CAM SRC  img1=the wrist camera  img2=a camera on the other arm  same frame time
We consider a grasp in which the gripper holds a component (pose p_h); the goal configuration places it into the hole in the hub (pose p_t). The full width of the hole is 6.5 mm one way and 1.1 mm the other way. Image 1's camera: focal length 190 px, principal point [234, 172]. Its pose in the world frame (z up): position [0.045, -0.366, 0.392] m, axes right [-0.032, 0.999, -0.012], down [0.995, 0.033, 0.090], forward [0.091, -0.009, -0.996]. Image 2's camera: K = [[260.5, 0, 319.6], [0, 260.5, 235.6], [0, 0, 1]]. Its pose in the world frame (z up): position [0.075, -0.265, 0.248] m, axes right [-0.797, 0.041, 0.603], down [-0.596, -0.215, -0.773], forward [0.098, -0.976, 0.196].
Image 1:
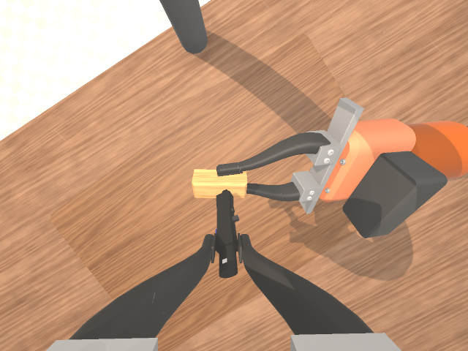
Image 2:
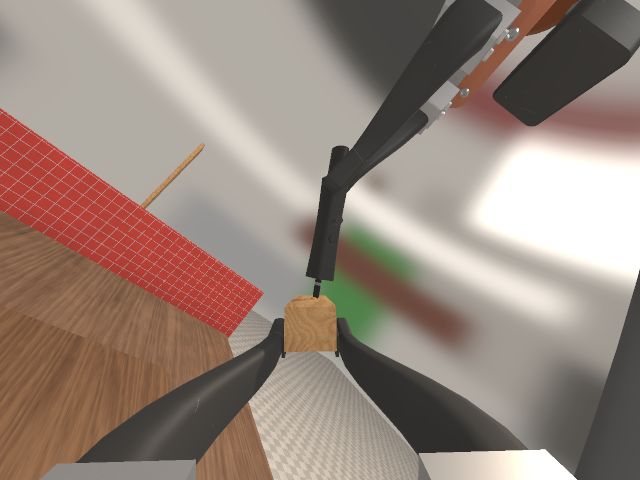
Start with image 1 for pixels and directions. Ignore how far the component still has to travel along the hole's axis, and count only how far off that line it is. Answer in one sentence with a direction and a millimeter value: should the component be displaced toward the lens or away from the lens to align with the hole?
It should be displaced 1.8 mm away from the lens.
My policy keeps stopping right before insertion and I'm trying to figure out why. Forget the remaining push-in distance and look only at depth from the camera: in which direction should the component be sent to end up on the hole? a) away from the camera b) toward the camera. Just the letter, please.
a
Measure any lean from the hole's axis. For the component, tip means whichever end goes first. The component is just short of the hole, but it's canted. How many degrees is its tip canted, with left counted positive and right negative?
+2°
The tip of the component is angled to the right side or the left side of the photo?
It is angled to the left side.
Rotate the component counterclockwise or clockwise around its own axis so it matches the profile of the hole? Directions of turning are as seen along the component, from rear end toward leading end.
clockwise
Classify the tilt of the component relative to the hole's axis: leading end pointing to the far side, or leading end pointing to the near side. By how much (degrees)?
far side, 10°
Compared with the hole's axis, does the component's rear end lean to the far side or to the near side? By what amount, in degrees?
near side, 10°
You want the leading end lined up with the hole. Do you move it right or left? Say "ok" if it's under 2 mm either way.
left
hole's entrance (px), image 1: [219, 191]
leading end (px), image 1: [224, 190]
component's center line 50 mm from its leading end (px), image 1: [227, 248]
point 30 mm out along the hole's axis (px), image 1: [218, 226]
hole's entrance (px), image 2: [311, 298]
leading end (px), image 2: [316, 297]
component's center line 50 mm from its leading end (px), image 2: [335, 180]
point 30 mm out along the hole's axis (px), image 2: [311, 228]
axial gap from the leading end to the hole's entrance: 0.4 mm
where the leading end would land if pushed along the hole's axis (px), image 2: [316, 298]
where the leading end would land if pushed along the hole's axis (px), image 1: [224, 190]
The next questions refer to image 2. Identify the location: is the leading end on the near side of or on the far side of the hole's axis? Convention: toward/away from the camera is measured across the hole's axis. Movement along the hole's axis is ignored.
near side
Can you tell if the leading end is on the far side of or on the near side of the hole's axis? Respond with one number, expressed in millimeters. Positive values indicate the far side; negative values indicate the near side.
-3.6
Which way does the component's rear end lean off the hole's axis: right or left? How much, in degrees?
right, 10°
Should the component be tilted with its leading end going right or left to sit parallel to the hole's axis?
right
